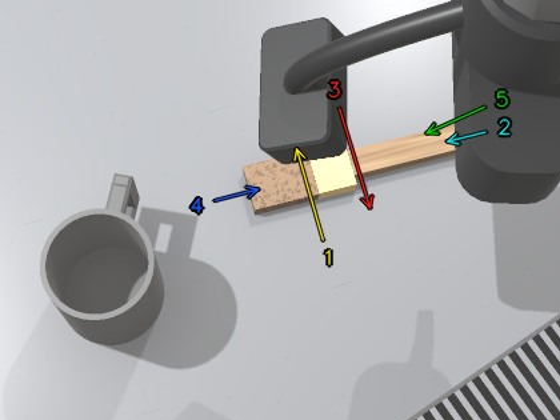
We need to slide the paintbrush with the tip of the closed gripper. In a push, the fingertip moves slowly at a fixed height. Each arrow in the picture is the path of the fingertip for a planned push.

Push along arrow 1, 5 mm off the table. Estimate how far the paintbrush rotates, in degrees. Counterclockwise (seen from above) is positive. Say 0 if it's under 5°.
-32
